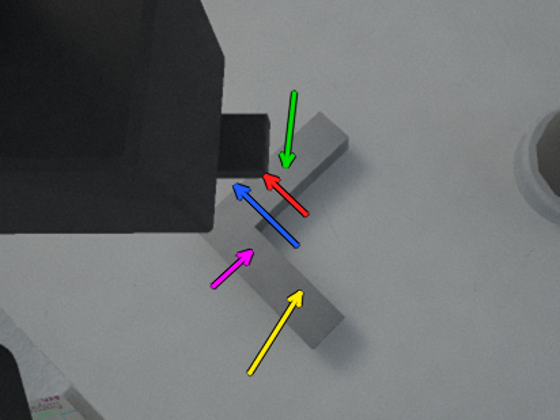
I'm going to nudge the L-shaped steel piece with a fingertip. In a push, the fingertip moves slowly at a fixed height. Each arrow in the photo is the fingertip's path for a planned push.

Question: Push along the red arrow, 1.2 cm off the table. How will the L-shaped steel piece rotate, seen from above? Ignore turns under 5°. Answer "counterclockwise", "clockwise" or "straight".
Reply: counterclockwise
